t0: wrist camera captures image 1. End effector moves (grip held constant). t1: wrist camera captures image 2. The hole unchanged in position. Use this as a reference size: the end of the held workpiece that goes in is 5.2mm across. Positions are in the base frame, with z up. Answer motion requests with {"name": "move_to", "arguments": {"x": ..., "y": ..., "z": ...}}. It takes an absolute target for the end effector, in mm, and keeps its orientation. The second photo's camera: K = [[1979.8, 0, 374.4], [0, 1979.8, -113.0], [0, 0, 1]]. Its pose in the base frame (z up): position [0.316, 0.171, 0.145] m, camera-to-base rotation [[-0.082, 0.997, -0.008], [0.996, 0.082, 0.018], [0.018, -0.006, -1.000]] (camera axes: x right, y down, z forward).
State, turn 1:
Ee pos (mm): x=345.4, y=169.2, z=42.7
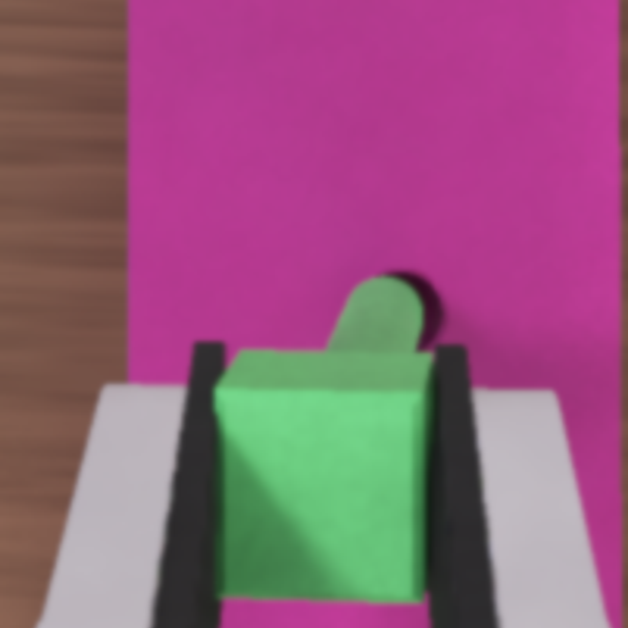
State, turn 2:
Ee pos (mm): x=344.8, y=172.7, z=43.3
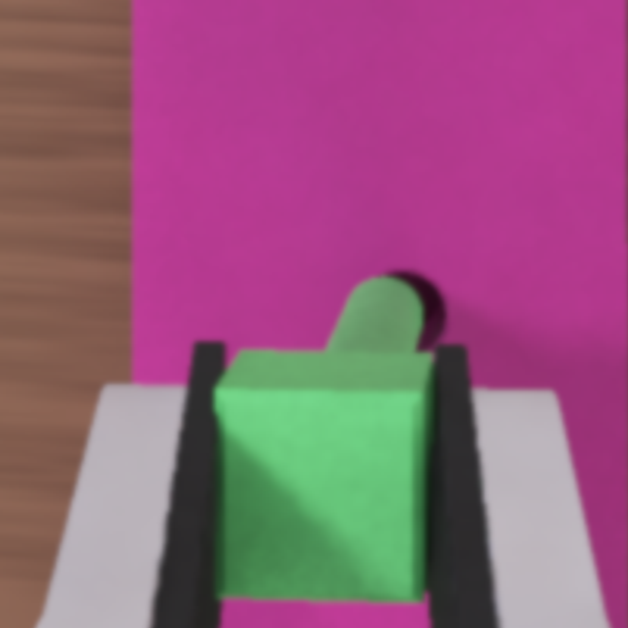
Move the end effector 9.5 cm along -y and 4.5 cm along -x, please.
{"name": "move_to", "arguments": {"x": 299.8, "y": 77.7, "z": 43.3}}
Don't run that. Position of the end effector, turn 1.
x=345.4, y=169.2, z=42.7
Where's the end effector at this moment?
x=344.8, y=172.7, z=43.3
